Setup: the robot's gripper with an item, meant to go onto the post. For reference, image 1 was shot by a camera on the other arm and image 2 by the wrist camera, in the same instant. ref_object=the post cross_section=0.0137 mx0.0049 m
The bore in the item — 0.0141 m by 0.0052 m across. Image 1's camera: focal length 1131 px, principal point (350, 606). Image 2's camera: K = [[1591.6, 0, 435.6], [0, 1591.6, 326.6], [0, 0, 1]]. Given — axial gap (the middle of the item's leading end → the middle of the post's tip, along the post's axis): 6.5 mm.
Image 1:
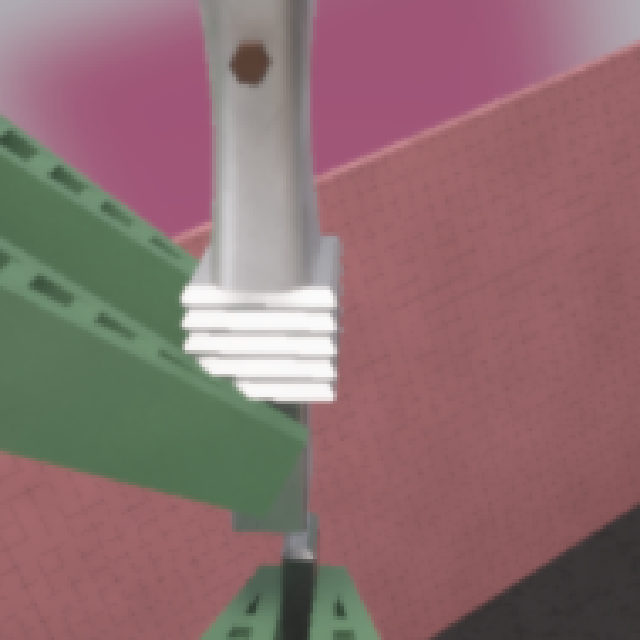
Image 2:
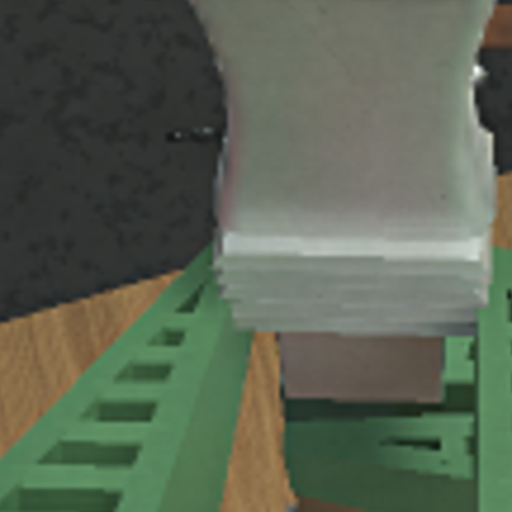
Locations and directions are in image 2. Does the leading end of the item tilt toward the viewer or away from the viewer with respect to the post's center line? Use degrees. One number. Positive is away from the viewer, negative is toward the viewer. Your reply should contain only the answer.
0

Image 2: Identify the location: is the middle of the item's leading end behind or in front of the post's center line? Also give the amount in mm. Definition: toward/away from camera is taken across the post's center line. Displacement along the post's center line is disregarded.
In front, 3.9 mm

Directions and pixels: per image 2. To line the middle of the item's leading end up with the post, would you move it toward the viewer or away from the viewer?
Away
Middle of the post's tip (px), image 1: (300, 529)
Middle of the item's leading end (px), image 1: (273, 502)
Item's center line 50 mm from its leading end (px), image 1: (264, 130)
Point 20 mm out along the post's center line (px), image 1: (298, 403)
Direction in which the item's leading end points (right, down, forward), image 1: [-0.01, 0.85, 0.53]
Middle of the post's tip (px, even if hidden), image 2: (334, 367)
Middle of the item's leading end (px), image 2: (365, 364)
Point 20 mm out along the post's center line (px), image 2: (326, 277)
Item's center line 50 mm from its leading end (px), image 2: (349, 89)
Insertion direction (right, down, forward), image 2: [-0.01, 0.54, 0.84]
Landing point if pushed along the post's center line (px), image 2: (367, 392)
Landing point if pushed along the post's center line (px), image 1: (274, 542)

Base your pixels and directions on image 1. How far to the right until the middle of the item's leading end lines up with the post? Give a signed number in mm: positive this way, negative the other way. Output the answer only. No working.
3.8

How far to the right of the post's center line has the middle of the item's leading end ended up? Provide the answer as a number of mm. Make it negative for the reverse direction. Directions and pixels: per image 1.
-3.8

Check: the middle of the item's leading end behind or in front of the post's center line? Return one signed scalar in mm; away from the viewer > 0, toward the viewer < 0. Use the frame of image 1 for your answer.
-4.0
